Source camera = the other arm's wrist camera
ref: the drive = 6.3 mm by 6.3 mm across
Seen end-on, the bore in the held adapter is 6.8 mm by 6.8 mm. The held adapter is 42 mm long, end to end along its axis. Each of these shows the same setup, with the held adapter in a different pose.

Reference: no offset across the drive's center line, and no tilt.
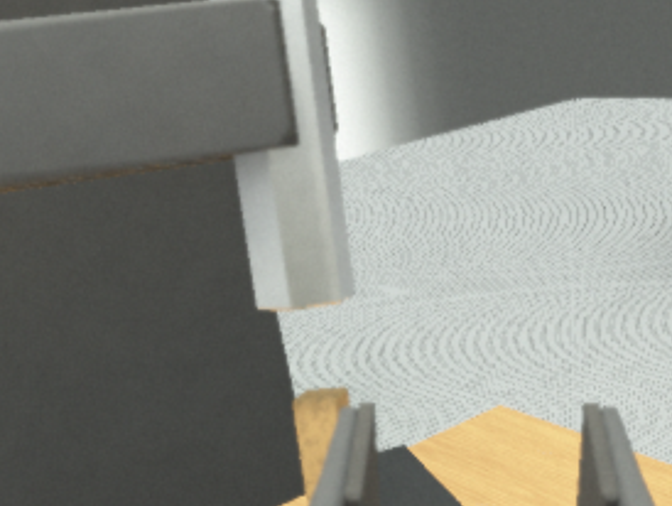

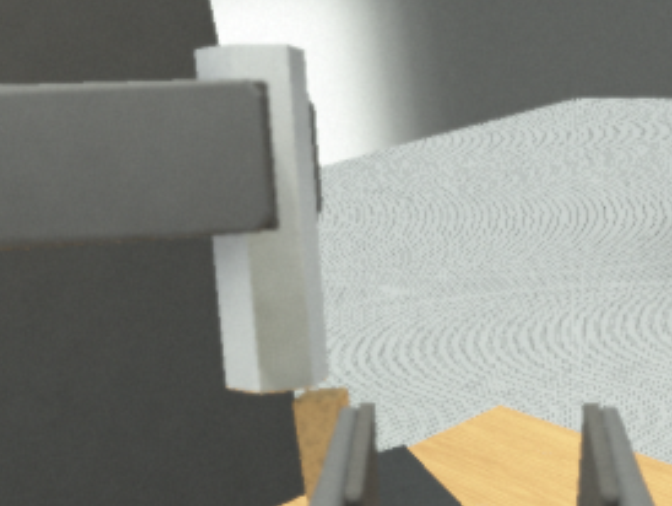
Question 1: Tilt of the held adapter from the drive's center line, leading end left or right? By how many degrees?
4° left

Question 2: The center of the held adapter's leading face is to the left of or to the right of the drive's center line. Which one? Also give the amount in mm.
5.3 mm left

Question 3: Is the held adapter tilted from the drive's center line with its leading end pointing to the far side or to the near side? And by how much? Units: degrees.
1° to the near side
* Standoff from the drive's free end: 3.1 mm

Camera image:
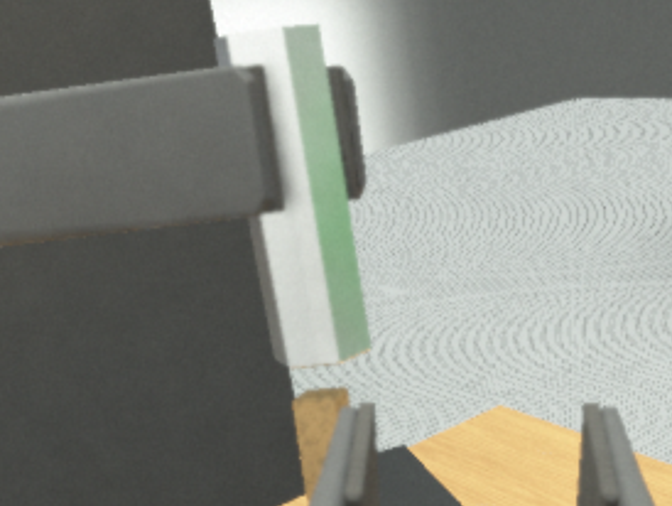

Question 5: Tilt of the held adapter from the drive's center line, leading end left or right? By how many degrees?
2° right

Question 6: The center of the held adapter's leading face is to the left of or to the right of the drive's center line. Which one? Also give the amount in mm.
1.1 mm right

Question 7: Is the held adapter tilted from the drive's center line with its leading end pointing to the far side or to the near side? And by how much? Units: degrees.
3° to the far side
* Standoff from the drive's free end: 5.2 mm

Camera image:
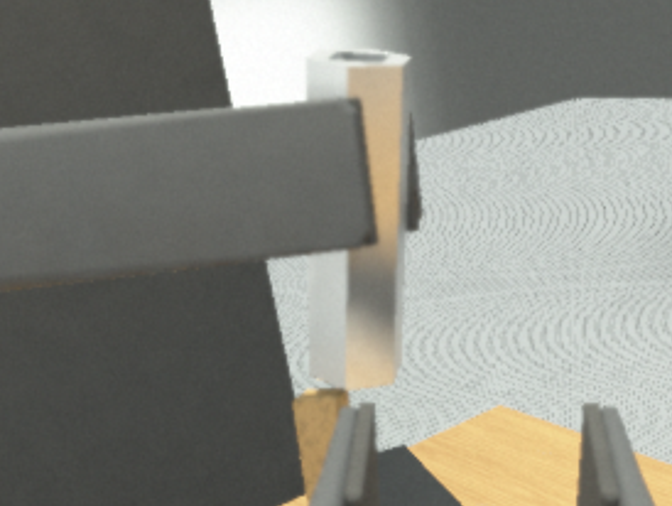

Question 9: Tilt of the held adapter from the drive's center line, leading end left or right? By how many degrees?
7° left

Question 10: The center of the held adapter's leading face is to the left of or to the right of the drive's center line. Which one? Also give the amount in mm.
5.4 mm right

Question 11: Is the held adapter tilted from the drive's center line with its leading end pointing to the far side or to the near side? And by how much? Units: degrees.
14° to the far side
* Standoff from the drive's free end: 2.1 mm

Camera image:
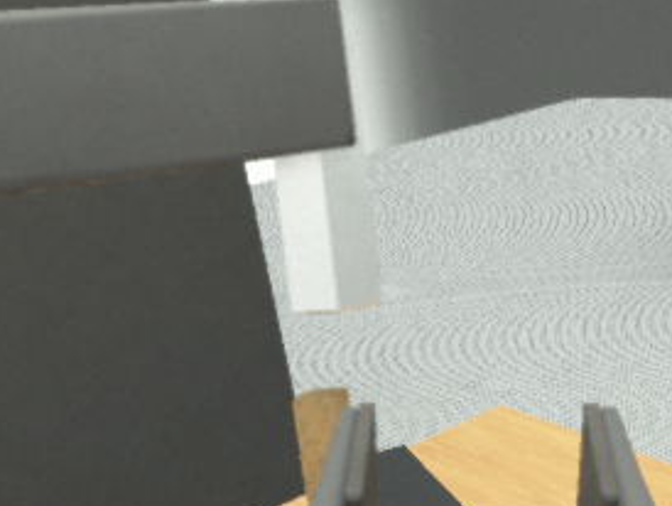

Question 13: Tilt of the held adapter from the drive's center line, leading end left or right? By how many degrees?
1° left

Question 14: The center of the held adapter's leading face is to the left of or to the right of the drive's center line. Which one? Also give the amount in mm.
3.9 mm right

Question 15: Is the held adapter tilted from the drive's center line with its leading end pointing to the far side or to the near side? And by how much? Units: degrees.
1° to the far side
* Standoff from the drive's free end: 12.0 mm

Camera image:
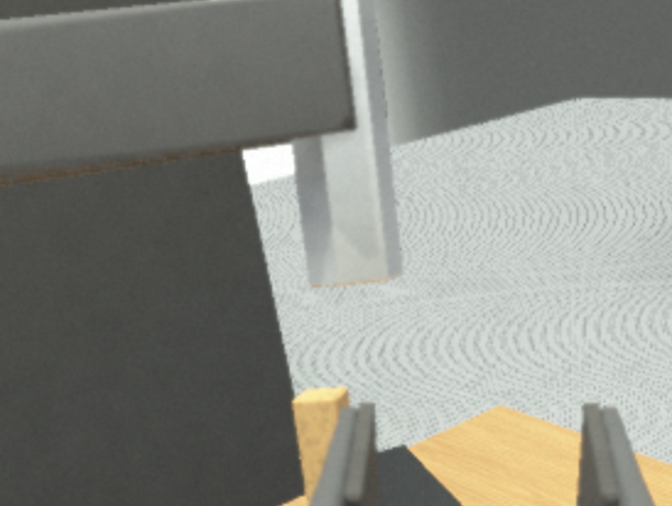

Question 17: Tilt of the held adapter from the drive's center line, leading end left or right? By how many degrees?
1° left

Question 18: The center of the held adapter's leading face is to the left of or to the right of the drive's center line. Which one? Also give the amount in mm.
7.2 mm right

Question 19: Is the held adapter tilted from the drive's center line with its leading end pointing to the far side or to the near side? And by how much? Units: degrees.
3° to the near side
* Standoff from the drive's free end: 14.0 mm

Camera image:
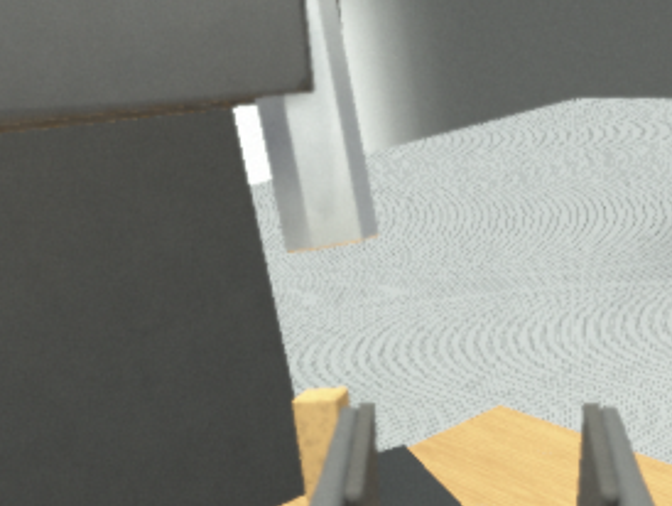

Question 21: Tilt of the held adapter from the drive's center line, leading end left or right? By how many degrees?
3° right

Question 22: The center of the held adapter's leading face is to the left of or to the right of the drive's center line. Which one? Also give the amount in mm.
4.7 mm right

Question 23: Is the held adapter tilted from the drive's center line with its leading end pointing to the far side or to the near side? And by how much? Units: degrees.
2° to the near side
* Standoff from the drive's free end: 19.3 mm

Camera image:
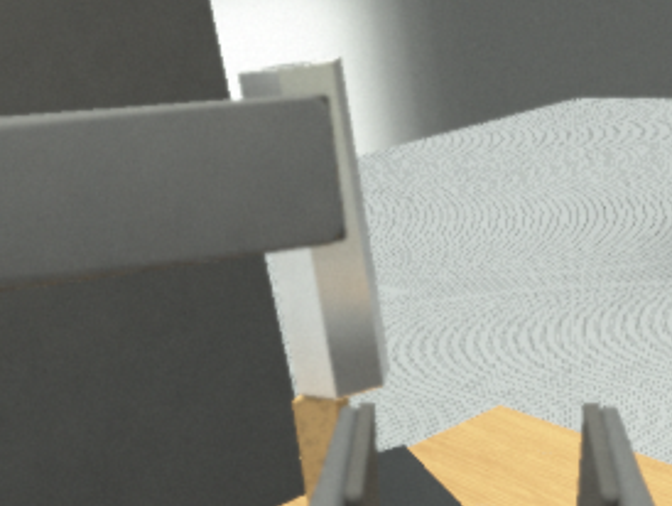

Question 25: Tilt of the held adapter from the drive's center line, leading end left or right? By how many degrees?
2° right

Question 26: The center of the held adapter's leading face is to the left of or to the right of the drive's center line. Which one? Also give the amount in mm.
3.6 mm right

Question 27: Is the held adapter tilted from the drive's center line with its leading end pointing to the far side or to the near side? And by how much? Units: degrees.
8° to the far side
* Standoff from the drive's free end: 1.1 mm
